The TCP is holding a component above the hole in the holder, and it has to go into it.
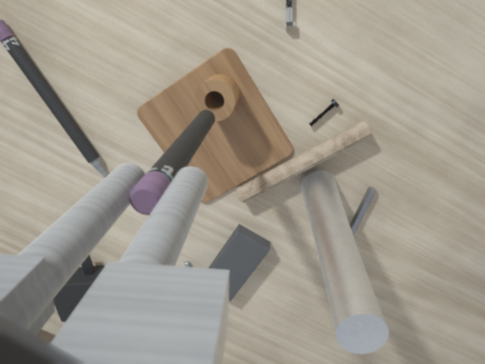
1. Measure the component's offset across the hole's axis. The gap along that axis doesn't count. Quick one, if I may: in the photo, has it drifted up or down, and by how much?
Down, 4.2 mm
